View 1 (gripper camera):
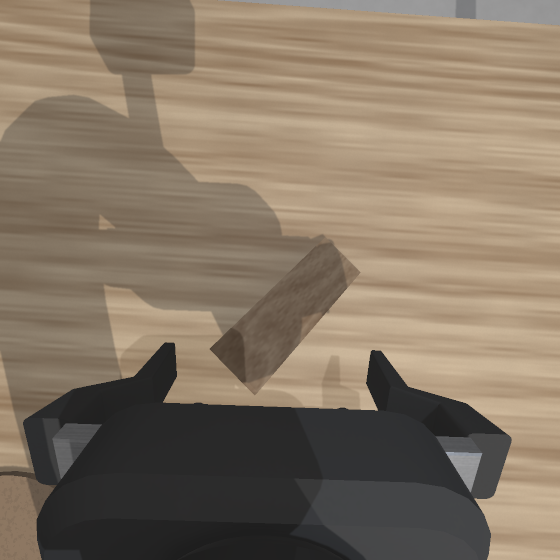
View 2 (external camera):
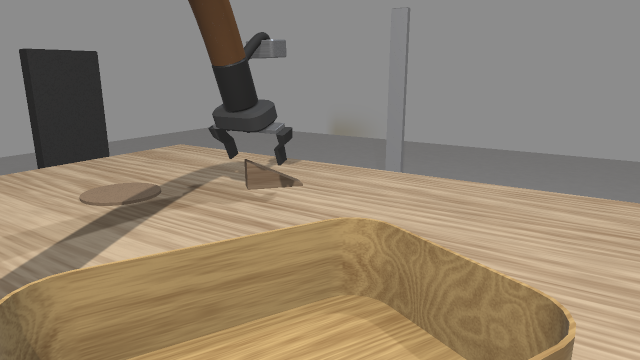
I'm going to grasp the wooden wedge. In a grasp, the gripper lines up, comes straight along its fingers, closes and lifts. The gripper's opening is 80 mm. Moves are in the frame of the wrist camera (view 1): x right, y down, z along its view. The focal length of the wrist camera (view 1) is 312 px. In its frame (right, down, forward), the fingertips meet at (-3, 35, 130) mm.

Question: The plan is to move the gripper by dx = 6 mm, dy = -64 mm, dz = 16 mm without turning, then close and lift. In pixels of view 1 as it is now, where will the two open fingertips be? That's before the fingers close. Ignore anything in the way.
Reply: (200, 214) and (371, 221)

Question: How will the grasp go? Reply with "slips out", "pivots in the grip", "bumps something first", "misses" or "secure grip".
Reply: misses

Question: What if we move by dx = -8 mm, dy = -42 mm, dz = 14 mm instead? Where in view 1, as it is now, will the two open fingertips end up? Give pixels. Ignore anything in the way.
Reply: (169, 261) and (343, 268)

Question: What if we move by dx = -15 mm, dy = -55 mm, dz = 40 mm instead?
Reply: (173, 241) and (320, 247)
